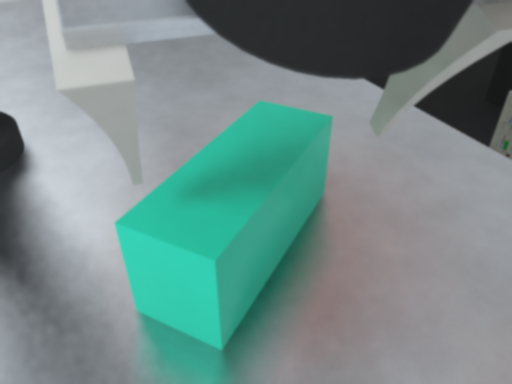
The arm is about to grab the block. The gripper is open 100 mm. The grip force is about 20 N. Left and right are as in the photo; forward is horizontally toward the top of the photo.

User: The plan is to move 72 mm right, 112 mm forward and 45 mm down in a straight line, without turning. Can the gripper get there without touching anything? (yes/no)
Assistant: no
